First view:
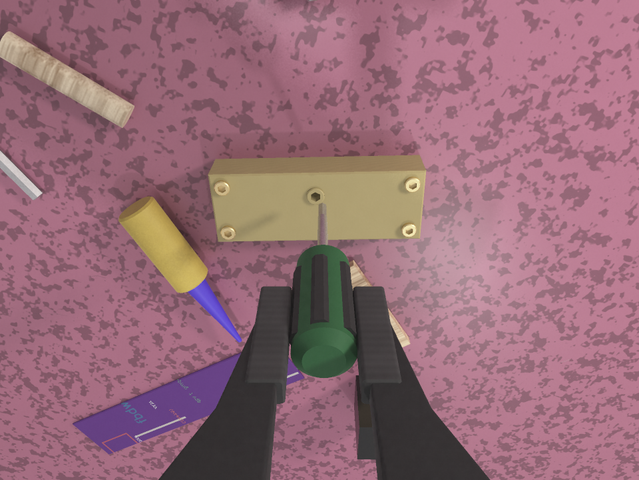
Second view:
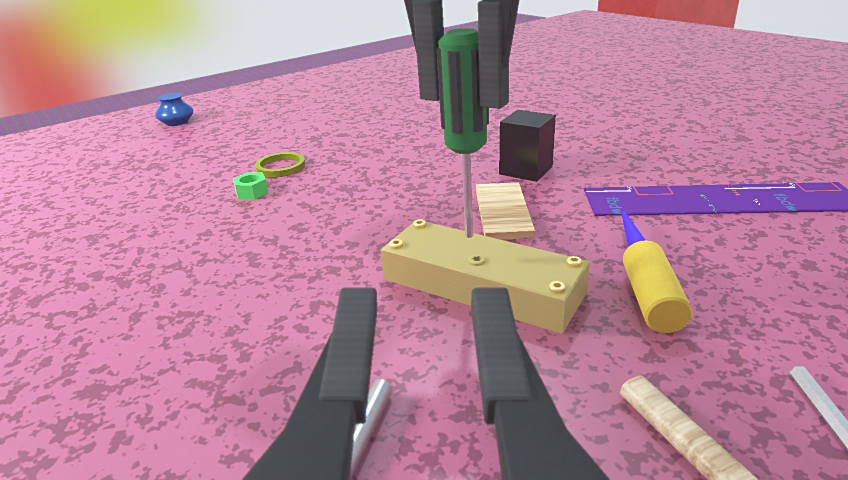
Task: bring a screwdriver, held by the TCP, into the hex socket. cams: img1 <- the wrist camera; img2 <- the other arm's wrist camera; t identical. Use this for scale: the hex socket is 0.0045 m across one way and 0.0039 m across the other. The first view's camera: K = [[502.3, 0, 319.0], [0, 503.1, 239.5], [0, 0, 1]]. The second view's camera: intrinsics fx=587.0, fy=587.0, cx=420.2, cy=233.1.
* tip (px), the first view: (322, 206)
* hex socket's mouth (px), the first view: (315, 197)
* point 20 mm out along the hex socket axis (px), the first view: (314, 220)
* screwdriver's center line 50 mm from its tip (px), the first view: (323, 277)
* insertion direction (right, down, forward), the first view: [0.01, -0.52, 0.85]
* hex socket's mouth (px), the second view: (477, 258)
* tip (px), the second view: (469, 236)
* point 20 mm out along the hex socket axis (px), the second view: (476, 219)
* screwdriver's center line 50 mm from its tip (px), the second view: (465, 128)
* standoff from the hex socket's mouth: 11.7 mm
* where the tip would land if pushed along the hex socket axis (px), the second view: (469, 258)
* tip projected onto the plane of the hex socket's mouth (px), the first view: (322, 193)
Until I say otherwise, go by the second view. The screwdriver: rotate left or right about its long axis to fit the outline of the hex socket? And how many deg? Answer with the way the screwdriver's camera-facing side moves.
Unclear from this view: somewhere between 20 degrees left and 10 degrees right. A closer look or another angle would help.
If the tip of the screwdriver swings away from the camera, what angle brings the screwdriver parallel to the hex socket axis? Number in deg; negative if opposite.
-1
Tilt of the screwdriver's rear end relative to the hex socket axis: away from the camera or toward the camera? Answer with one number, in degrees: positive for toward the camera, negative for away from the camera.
1
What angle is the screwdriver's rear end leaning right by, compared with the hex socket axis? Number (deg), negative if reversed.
-1
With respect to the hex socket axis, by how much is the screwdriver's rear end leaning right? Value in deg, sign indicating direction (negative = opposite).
-1
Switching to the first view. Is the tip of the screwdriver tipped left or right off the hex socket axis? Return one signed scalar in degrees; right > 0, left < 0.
-1
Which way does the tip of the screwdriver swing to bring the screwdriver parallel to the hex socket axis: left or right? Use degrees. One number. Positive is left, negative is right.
-1
